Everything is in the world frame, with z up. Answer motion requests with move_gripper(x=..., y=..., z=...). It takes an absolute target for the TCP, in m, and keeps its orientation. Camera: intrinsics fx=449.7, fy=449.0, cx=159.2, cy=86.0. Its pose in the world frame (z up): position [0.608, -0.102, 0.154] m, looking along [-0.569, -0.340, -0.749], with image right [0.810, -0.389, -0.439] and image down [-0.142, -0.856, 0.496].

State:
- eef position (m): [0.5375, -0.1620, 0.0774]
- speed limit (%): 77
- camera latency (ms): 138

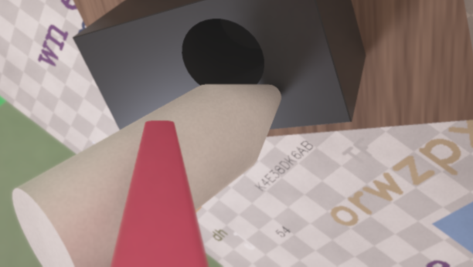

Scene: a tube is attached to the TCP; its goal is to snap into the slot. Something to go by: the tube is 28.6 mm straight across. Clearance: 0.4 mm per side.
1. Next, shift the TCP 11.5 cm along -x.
move_gripper(x=0.4225, y=-0.1620, z=0.0774)
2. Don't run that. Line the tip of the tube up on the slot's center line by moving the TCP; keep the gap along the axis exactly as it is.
move_gripper(x=0.5240, y=-0.1465, z=0.0774)
